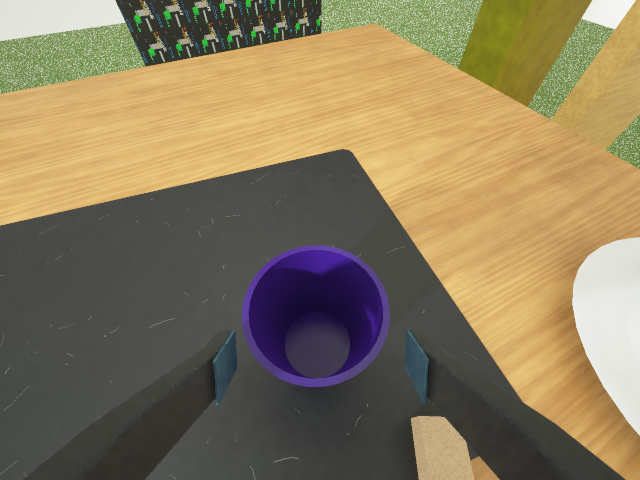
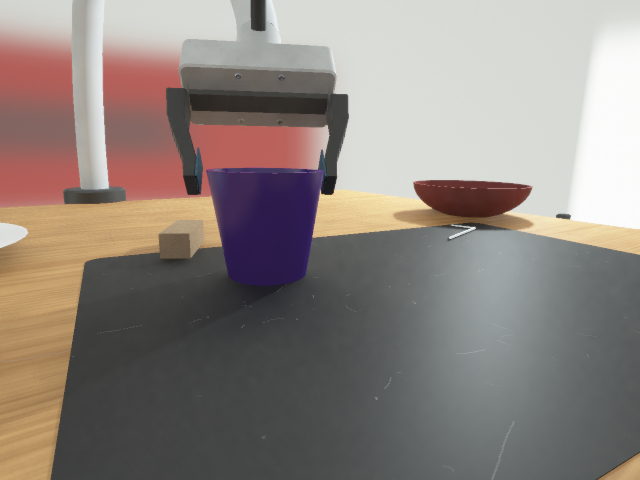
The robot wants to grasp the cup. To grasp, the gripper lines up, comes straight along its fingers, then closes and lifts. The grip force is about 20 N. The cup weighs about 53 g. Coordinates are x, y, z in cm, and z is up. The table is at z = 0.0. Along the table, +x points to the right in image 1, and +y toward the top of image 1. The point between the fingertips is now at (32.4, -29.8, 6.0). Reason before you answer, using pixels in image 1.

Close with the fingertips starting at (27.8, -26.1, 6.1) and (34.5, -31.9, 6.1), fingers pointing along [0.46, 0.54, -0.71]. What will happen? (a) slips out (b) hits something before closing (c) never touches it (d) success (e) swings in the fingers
Open fingertips: (243, 285) and (365, 394)
Their height above the table: 6.1 cm
Way in: clear.
The fingers overlap it by 2.4 cm from their tips.
Width at the pads: 7.2 cm
Once gripped, the pads press on it about 10° from head-on.
Weight: about 53 g
Center of mass: (316, 329)
The pads can hold that.
Answer: d
